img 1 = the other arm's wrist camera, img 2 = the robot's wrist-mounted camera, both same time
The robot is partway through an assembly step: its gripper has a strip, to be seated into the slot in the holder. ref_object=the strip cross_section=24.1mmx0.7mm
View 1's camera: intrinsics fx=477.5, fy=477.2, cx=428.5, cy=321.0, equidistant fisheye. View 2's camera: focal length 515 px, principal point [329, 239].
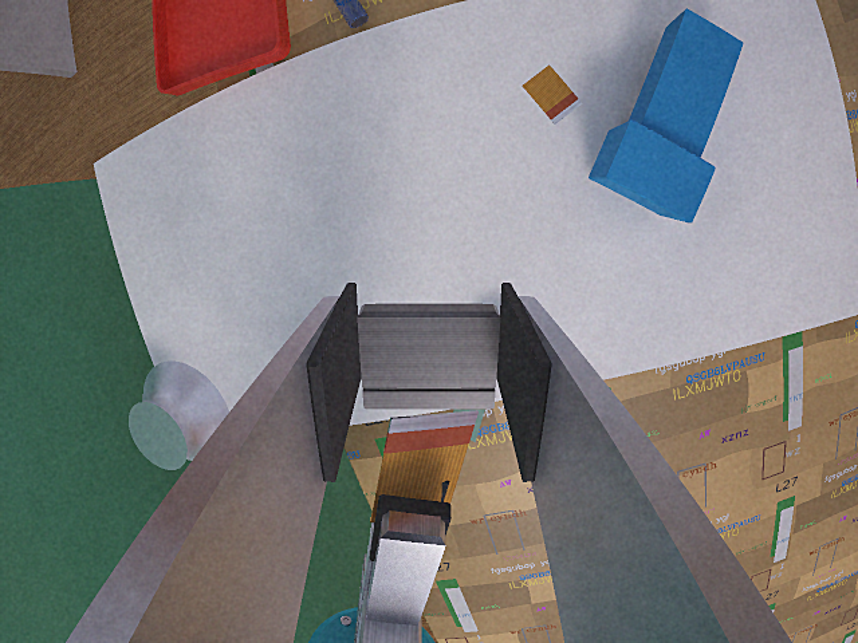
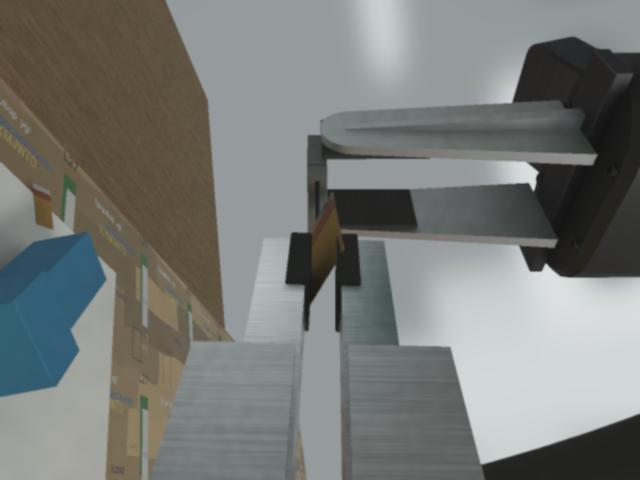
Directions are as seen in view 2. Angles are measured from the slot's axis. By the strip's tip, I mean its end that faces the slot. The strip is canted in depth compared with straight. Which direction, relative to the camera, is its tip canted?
Away from the camera
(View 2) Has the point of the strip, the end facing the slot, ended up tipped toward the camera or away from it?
Away from it
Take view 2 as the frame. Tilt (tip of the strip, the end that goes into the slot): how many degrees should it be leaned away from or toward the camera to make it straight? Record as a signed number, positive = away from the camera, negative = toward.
-12°
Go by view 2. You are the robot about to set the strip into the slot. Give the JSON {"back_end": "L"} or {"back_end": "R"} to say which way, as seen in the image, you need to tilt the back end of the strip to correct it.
{"back_end": "L"}
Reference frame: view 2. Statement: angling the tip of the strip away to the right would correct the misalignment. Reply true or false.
true
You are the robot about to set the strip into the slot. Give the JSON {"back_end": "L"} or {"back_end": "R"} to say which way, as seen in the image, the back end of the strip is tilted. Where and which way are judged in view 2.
{"back_end": "R"}
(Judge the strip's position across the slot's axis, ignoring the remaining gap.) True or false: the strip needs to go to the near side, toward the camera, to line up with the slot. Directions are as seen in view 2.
True
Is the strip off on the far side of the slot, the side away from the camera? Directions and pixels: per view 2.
Yes
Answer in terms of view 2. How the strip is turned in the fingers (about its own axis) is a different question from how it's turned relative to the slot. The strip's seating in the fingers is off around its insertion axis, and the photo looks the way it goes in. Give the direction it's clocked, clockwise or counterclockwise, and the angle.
clockwise, 26°
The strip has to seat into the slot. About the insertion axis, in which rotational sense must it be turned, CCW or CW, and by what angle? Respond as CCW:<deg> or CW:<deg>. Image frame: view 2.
CCW:26
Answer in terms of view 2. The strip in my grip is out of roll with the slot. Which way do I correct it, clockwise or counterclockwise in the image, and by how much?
Counterclockwise, by 26°.
